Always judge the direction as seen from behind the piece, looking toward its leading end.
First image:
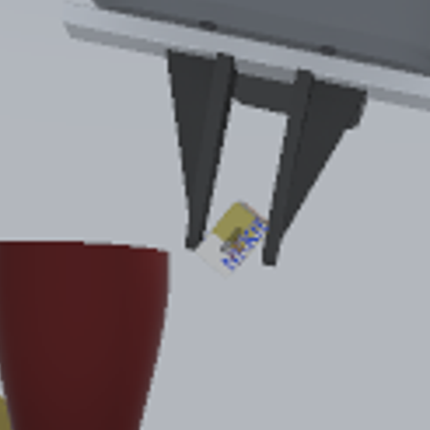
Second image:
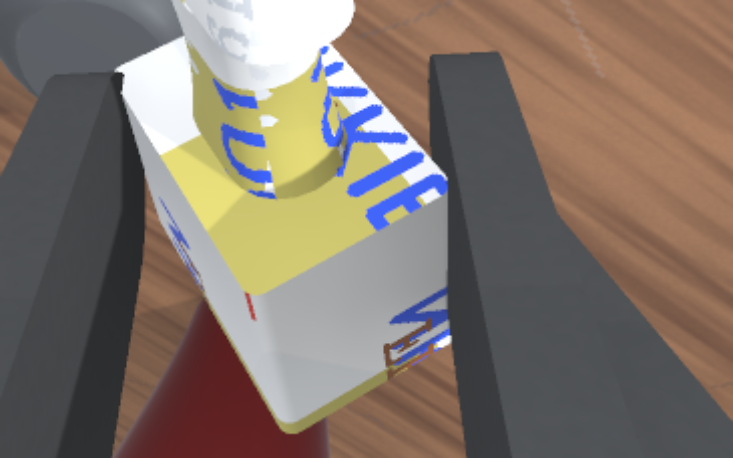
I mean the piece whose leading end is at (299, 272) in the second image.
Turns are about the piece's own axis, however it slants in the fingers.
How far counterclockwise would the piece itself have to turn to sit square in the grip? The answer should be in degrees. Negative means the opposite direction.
-29.1
